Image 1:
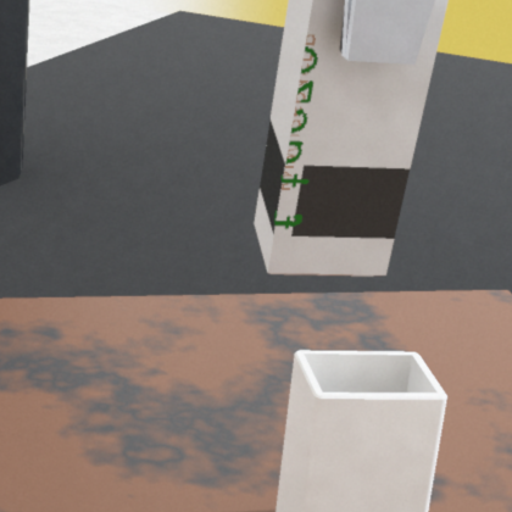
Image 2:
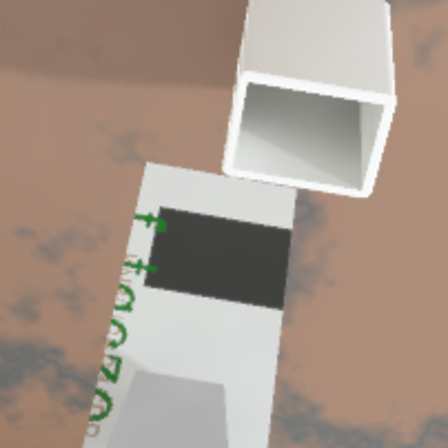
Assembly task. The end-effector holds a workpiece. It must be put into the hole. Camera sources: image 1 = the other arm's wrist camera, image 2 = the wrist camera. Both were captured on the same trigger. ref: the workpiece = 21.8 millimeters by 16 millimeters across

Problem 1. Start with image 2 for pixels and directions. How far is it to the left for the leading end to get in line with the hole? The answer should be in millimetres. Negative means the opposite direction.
-13
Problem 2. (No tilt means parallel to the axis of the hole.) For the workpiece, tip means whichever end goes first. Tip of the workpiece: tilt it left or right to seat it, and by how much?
Left by 1.6°
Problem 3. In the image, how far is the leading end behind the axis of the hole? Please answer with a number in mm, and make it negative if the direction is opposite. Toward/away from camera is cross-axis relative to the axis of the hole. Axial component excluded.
-1
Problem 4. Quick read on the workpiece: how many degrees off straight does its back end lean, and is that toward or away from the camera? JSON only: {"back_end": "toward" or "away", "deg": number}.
{"back_end": "away", "deg": 13.2}
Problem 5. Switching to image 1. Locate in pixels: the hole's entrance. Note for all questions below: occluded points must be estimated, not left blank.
[369, 372]
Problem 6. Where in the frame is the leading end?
[318, 253]
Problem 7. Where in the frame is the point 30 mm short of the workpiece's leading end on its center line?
[345, 109]
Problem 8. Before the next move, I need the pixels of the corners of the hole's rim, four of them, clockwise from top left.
[303, 353], [412, 354], [438, 393], [322, 392]
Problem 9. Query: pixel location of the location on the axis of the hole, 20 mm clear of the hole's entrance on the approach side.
[382, 276]
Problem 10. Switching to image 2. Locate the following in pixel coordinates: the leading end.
[215, 207]
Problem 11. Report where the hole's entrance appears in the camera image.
[306, 137]
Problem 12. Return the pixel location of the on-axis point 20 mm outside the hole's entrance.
[303, 205]
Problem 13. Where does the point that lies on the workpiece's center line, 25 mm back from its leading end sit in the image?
[193, 341]
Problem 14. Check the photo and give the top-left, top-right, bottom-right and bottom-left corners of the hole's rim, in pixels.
[247, 81], [385, 104], [362, 190], [231, 168]
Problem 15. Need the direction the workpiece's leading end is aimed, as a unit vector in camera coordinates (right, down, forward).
[0.13, -0.79, 0.60]
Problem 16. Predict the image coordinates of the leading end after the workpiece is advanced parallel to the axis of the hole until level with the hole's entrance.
[228, 125]
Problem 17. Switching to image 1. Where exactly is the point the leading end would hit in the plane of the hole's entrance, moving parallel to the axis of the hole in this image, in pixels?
[303, 372]
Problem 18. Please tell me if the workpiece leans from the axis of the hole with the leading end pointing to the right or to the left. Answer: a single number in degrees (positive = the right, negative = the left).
-3.4
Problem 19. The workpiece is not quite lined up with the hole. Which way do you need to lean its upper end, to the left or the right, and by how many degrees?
To the left, 3.4°
